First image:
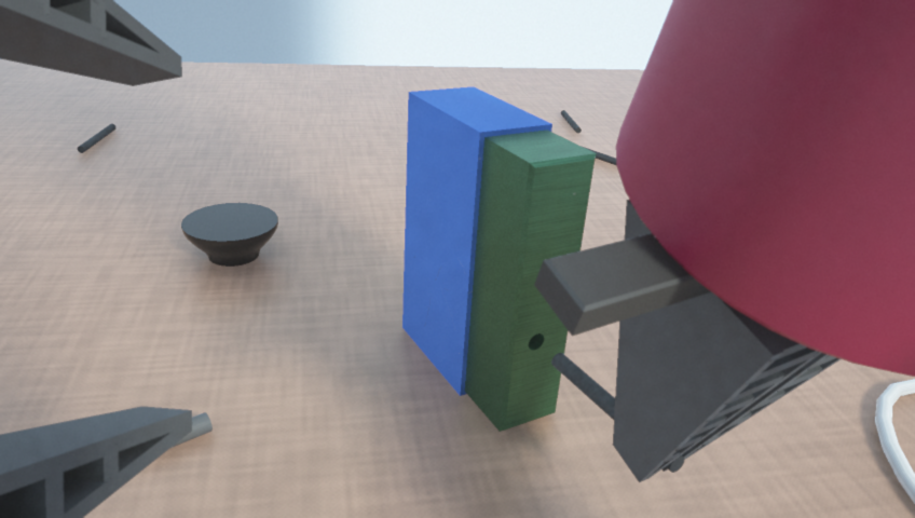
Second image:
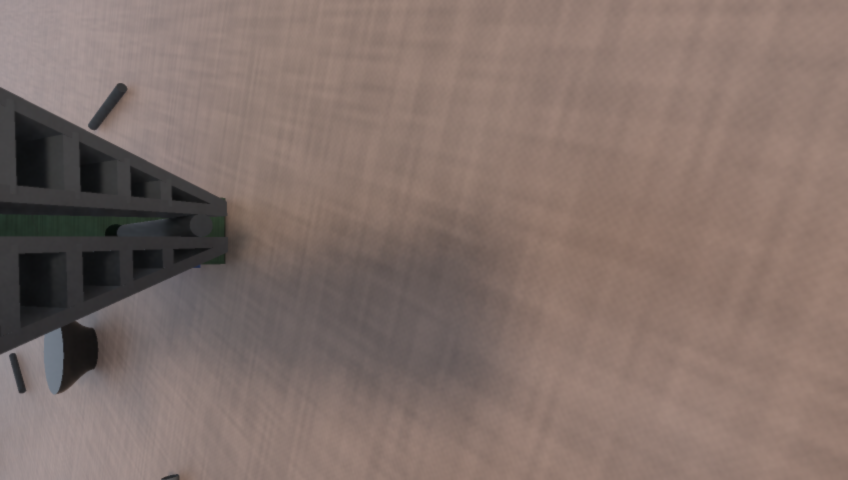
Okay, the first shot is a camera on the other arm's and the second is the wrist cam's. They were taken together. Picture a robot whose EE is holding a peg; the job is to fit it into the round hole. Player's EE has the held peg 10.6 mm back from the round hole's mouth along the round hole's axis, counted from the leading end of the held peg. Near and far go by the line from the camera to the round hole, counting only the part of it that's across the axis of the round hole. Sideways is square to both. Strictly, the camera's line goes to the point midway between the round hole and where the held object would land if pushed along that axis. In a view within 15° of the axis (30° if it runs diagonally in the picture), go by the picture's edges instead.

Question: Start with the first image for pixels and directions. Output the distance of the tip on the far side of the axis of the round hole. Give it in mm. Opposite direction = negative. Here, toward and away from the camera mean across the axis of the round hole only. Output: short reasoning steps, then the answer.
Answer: The first image: tip at (558, 359), round hole at (536, 341)
The second image: tip at (126, 233), round hole at (116, 234)
Let g be the gap along the axis, d the offset away from the first image's camera, and s the offset downward in the first image
s ≈ -0.4 mm
In the first image it looks 7.7 mm out along the axis: 0.76 g + 0.65 d = 7.7
In the second image it looks -0.1 mm across the axis (down is positive): -0.59 d + 0.81 s = -0.1
Solving: g = 10.5 mm, d = -0.4 mm
Answer: -0.4
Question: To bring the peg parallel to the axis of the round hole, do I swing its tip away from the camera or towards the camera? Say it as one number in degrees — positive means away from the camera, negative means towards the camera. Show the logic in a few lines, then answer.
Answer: If it were straight, the peg would be seen about 52° from end-on
It's seen about 51° from end-on
Its tail end leans 52 - 51 = 1° towards the camera, so its tip points away from the camera
Answer: -1
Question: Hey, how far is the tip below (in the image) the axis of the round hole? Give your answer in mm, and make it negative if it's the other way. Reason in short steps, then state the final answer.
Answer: Tip at (558, 359), round hole at (536, 341)
Gap along the axis ≈ 10.6 mm
Pushed straight in, it lands at (536, 340)
Its miss has a component of 1.5 px up in the image
Scale that way ≈ 3.44 px/mm
Offset = 1.5 / 3.44 = 0.4 mm
Answer: -0.4
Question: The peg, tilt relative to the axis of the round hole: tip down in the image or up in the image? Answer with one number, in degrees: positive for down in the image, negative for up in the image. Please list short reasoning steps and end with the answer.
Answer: Tip at (558, 359)
30 mm back along its center line: (631, 423)
If it were straight, that would be at (630, 425)
The difference has a component of 1.4 px up in the image
At about 4.07 px/mm, that's 1.4 / 4.07 = 0.3 mm
Its tail end leans asin(0.3 / 30) = 1° that way, so its tip points down in the image
Answer: 1
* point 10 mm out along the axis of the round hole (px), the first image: (556, 360)
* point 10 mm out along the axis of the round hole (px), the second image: (128, 233)
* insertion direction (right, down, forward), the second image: [-0.74, 0.02, 0.68]
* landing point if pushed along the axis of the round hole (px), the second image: (113, 234)
